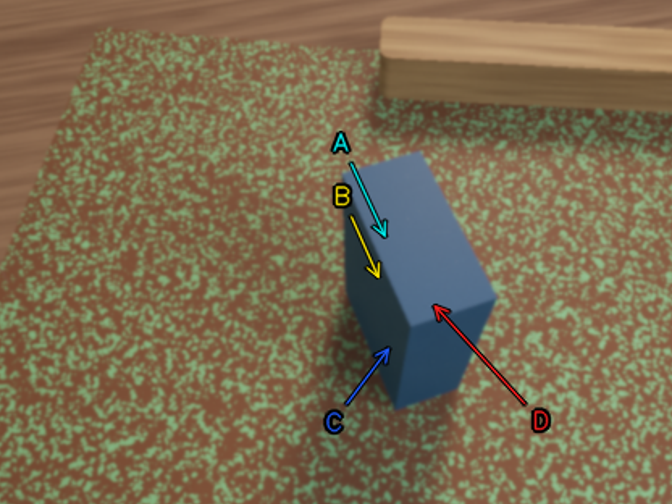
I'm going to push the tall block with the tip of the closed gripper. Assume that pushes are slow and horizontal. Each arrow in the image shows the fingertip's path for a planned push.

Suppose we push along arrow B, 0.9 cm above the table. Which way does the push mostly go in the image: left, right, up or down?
down

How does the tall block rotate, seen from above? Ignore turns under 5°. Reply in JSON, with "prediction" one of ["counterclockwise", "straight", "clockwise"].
{"prediction": "straight"}
